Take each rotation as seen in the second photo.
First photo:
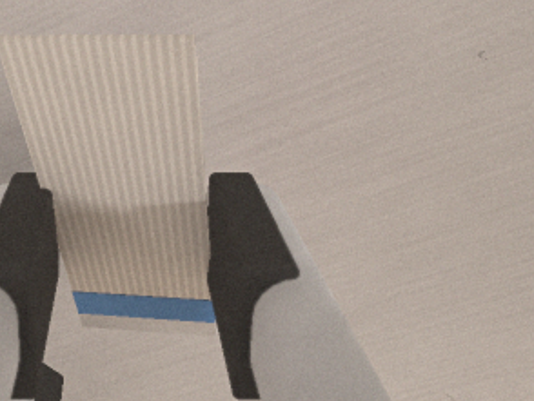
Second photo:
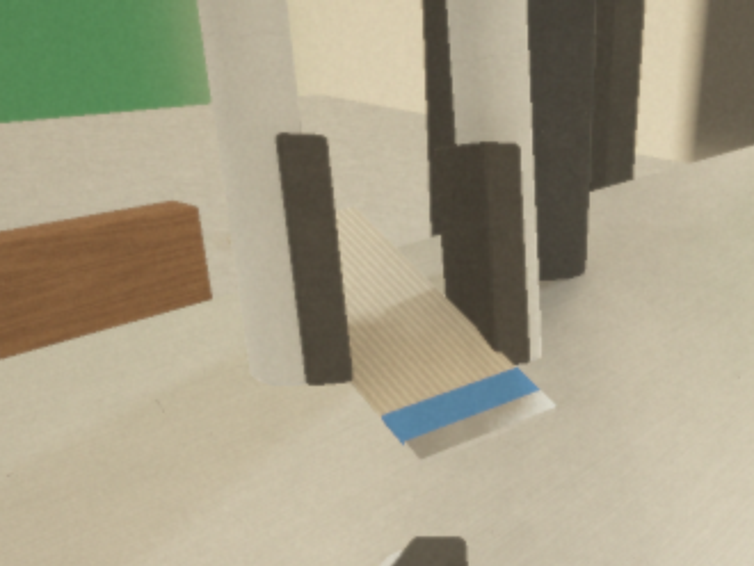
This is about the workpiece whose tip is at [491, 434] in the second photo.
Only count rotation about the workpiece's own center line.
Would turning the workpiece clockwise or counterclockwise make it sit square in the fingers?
clockwise
